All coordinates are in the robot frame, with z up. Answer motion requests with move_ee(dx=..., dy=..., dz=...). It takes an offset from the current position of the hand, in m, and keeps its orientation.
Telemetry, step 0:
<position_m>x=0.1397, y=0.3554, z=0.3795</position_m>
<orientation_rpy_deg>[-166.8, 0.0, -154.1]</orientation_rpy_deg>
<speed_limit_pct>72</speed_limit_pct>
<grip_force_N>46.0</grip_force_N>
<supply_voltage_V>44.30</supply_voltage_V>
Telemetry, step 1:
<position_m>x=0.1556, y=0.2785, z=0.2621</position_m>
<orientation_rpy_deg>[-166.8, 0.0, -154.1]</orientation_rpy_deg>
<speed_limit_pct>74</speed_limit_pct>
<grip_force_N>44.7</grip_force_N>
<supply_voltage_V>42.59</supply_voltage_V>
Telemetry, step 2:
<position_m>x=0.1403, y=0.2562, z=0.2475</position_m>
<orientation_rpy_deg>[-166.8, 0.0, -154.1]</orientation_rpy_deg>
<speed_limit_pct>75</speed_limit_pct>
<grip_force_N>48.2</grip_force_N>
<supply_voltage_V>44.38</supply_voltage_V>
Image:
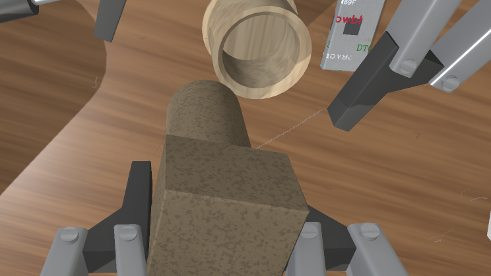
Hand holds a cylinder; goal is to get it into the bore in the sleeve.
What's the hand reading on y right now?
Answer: 0.2562 m
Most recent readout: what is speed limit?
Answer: 75%
